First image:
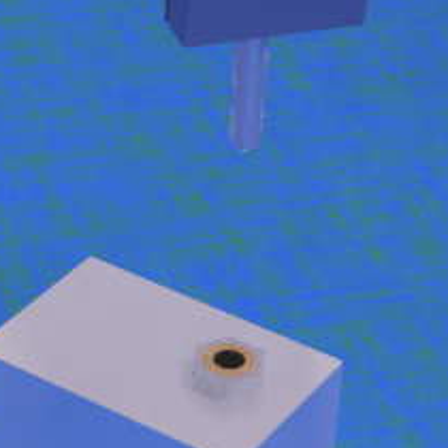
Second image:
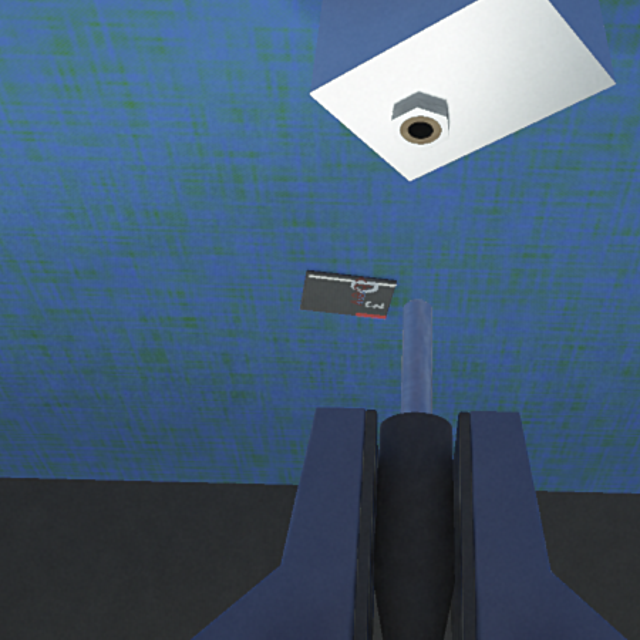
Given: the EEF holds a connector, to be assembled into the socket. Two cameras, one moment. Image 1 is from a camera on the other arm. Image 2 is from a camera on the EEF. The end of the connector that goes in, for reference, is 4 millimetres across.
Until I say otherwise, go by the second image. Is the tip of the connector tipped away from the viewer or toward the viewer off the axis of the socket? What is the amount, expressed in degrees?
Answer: 0°
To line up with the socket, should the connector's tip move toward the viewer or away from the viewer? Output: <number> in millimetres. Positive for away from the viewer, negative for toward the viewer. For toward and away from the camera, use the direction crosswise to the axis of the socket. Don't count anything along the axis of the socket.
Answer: 0.0
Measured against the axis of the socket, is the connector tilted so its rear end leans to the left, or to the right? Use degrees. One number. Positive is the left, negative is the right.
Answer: 0
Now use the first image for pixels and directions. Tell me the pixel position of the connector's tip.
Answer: x=244, y=145
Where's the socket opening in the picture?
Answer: x=229, y=359
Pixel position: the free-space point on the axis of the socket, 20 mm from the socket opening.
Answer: x=238, y=233
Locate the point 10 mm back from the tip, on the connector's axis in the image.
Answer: x=249, y=75
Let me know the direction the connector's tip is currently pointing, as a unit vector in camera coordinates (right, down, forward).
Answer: [-0.03, 0.87, 0.48]
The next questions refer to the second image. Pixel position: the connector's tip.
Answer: x=417, y=304
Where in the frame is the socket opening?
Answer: x=420, y=130
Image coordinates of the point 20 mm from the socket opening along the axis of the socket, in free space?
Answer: x=419, y=228
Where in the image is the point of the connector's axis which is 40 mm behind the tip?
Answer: x=413, y=624
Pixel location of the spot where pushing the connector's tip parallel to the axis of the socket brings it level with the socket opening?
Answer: x=420, y=130
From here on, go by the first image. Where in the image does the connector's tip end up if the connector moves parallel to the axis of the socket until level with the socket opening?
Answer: x=229, y=360
